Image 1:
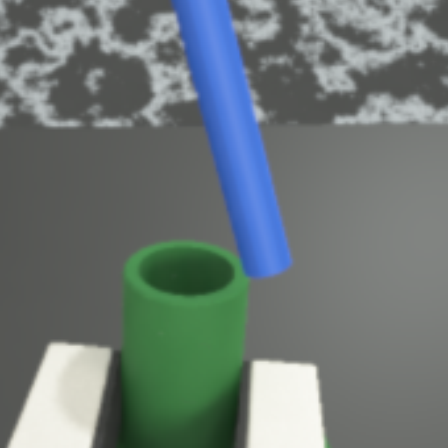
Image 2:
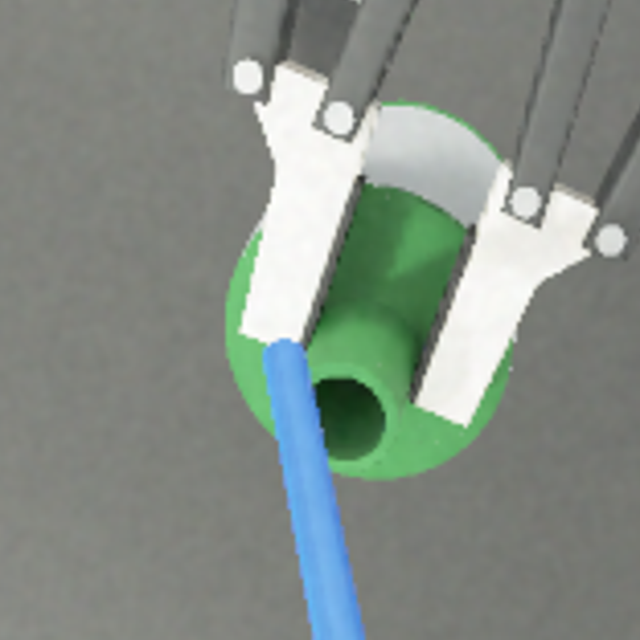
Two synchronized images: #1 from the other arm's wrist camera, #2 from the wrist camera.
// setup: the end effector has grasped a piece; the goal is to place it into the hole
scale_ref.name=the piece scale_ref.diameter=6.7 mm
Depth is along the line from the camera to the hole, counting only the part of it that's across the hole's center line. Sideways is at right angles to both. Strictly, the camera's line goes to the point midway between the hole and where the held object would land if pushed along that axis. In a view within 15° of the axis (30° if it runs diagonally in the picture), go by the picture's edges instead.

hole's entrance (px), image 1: (186, 270)
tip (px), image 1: (267, 266)
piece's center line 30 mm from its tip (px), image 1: (213, 55)
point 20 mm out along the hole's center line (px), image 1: (192, 146)
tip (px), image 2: (284, 357)
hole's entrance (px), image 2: (342, 419)
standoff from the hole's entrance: 6.8 mm
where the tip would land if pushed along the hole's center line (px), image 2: (291, 342)
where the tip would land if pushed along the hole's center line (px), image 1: (263, 308)
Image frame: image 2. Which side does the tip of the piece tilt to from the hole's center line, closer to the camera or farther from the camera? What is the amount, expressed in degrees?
closer, 6 degrees
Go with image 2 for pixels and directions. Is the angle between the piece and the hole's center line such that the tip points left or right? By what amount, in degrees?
left, 18 degrees
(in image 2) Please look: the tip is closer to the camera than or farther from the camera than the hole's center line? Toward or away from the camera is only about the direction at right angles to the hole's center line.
closer
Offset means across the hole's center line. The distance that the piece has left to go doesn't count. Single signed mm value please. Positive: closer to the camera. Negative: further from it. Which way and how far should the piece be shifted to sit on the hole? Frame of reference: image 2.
-8.4
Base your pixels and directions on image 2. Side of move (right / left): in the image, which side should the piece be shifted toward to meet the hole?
Right
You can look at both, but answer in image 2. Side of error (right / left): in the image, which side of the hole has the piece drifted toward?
Left
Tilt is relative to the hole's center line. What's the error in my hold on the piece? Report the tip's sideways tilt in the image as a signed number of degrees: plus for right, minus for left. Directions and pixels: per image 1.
18°
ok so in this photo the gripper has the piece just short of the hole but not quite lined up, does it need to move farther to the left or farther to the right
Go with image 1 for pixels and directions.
farther to the left
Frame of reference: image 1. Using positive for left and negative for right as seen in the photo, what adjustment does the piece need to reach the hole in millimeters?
+11.5 mm
